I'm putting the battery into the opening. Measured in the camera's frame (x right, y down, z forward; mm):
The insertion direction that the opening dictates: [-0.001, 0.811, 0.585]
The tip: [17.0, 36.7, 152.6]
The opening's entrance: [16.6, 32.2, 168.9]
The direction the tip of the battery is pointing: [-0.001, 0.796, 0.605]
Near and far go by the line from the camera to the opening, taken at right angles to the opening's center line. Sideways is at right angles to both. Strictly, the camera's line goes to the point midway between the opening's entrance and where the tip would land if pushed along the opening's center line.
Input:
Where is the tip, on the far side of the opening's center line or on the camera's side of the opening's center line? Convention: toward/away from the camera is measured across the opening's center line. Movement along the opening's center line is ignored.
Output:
Camera's side
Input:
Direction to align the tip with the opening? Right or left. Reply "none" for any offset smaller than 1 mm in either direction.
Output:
Left
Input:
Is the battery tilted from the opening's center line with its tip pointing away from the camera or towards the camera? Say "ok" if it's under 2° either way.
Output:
ok
